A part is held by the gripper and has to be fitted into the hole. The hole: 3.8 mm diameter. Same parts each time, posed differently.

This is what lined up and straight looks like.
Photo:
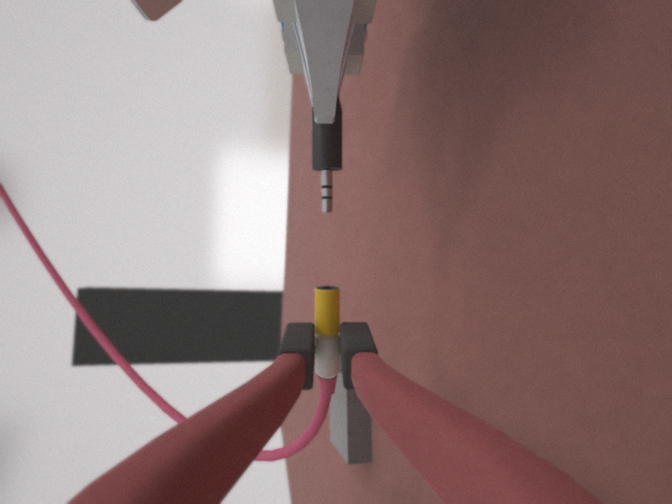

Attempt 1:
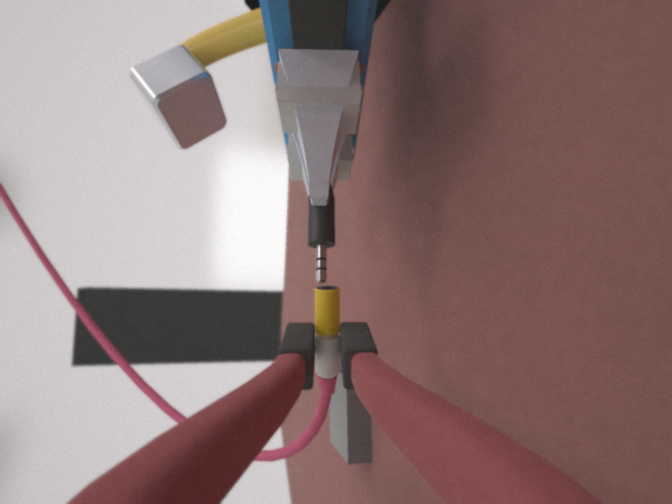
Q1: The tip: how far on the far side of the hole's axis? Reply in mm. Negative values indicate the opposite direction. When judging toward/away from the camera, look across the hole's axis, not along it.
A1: 4.3
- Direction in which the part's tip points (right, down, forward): [0.01, 0.95, -0.30]

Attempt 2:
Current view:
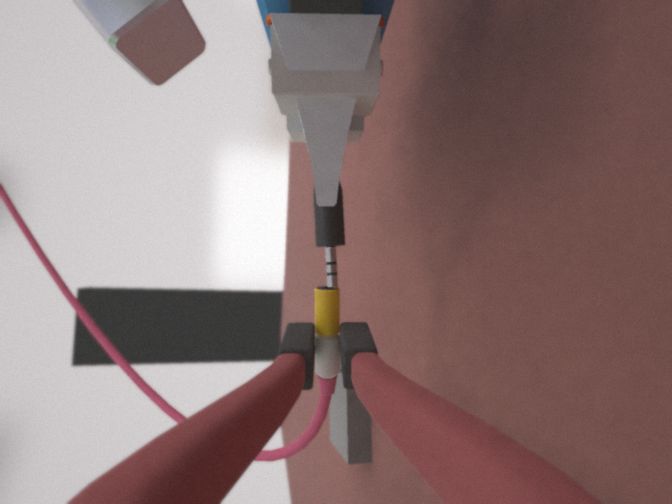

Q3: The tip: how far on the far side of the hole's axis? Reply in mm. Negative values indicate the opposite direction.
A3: -1.7
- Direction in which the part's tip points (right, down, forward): [0.05, 1.00, -0.04]

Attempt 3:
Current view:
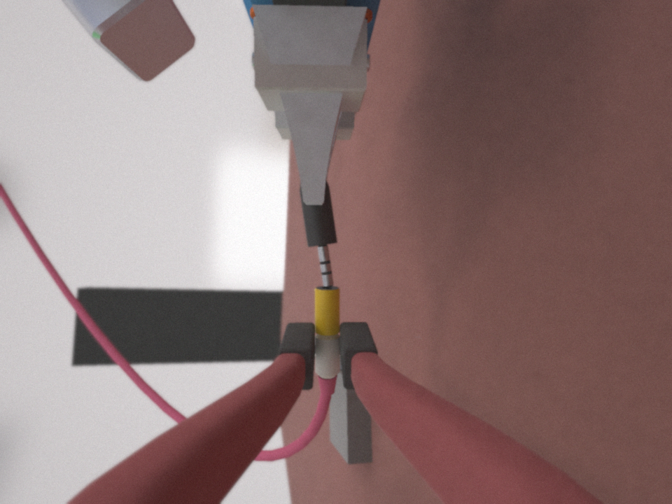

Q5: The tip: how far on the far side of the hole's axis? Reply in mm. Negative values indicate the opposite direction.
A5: -1.5
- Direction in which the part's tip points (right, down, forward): [0.14, 0.99, 0.06]

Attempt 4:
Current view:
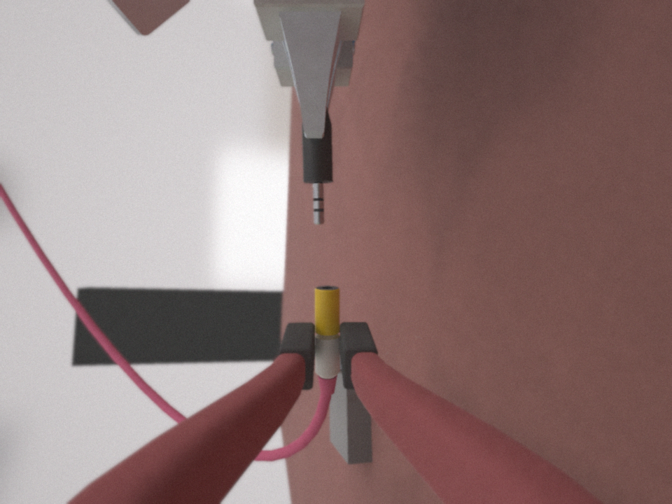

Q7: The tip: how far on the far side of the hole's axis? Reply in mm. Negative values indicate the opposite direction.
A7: 2.2
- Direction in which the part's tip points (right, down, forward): [0.02, 1.00, 0.09]

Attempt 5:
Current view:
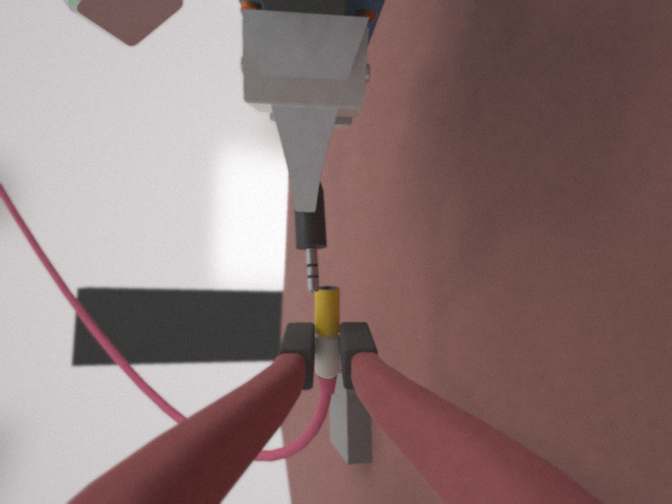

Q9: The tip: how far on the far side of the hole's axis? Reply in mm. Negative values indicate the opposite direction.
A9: -8.4
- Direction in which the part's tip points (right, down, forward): [0.07, 0.99, -0.15]

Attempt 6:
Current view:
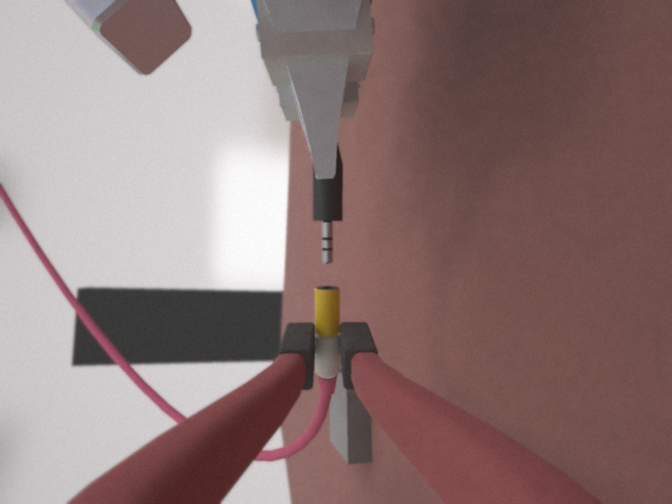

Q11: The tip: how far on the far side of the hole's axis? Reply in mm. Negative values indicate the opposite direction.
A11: -0.1
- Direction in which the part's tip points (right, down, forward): [0.00, 1.00, 0.09]

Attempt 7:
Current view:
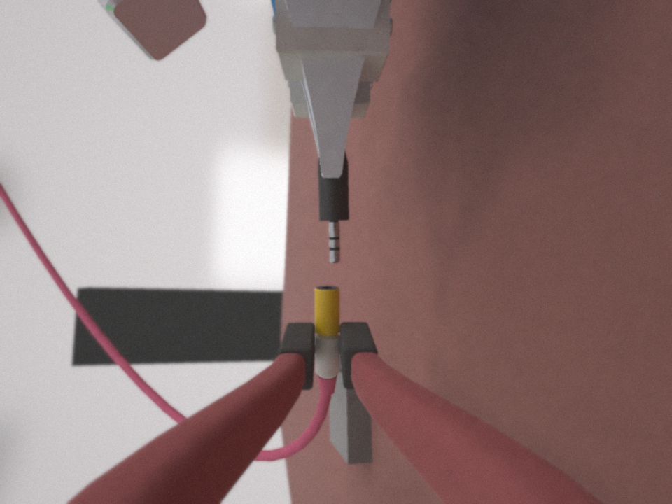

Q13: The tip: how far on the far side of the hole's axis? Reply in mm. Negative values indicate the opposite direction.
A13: -0.6
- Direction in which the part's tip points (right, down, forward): [0.02, 0.99, 0.11]
